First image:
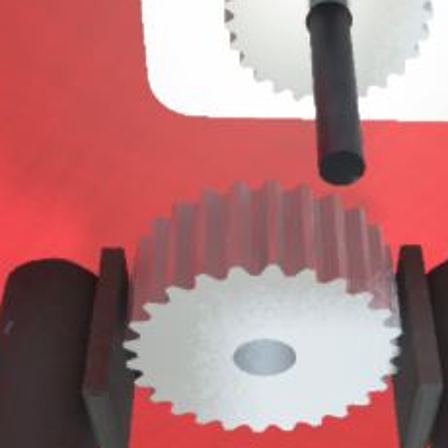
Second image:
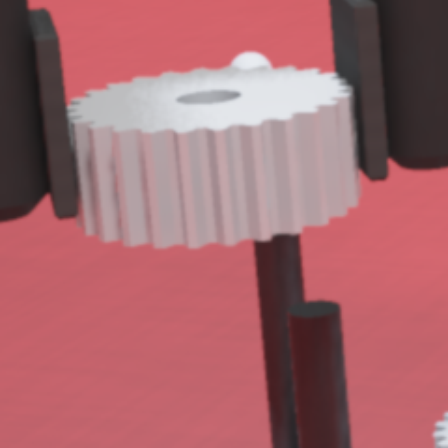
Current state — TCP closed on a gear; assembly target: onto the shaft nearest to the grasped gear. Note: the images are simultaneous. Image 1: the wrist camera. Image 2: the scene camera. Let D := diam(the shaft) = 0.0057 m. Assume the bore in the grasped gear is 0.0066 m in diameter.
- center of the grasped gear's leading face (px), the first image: (263, 274)
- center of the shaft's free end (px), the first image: (342, 168)
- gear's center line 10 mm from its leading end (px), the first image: (264, 346)
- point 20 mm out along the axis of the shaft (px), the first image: (353, 300)
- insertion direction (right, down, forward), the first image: [-0.04, -0.77, 0.63]
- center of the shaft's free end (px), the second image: (314, 308)
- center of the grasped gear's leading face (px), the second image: (219, 206)
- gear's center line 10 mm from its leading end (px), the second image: (210, 111)
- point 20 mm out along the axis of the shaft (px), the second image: (298, 124)
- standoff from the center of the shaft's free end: 13.3 mm
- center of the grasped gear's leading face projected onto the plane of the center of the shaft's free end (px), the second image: (230, 330)
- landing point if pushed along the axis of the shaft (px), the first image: (263, 190)
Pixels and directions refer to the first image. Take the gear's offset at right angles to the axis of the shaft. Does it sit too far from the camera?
Yes.
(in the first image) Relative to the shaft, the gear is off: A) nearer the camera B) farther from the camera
B
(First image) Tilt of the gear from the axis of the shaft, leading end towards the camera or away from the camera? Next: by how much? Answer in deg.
0 degrees
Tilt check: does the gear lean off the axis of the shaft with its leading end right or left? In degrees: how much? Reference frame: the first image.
0 degrees
